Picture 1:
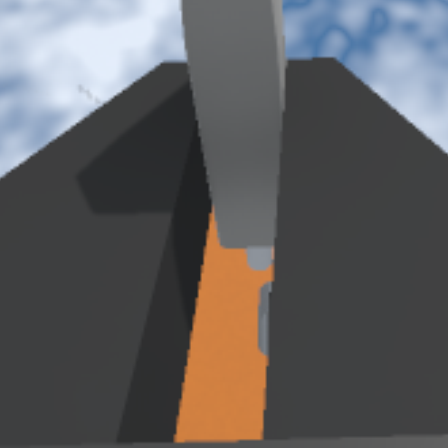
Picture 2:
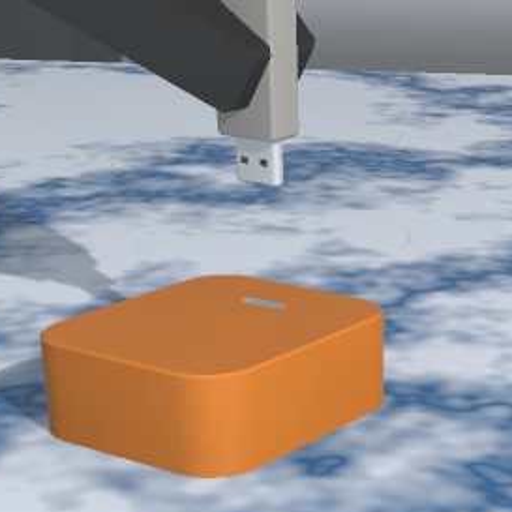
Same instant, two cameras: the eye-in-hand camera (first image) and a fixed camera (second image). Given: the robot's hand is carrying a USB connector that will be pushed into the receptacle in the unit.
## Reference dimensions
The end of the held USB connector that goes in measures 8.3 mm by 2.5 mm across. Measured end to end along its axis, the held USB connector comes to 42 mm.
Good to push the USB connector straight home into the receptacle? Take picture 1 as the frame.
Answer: Yes. It's lined up and straight, so push it straight in.
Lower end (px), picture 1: x=260, y=232
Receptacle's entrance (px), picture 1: x=271, y=318
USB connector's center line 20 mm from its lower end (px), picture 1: x=247, y=116
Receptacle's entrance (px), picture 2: x=263, y=303
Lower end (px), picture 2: x=260, y=182
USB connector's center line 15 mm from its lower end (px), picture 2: x=256, y=81
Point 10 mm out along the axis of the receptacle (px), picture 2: x=261, y=240
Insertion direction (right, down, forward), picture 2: [-0.02, 0.91, 0.40]
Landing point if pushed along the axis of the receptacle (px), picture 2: x=264, y=303
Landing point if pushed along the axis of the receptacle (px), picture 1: x=270, y=317
